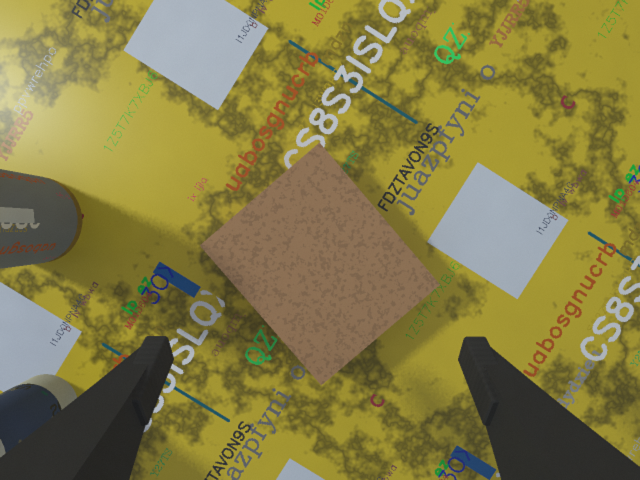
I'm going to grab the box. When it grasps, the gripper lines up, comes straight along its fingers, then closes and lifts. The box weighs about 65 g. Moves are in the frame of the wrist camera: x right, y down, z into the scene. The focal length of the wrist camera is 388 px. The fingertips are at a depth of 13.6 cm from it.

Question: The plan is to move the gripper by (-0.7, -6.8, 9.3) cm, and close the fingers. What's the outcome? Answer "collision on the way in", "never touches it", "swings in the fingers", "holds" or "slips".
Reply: slips
